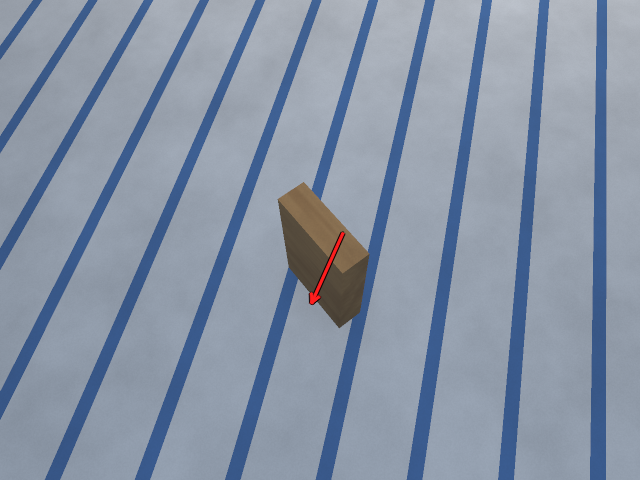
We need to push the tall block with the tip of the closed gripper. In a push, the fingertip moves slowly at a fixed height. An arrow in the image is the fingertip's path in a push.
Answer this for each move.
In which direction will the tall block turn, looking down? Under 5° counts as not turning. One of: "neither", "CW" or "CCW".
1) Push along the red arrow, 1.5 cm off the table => CCW
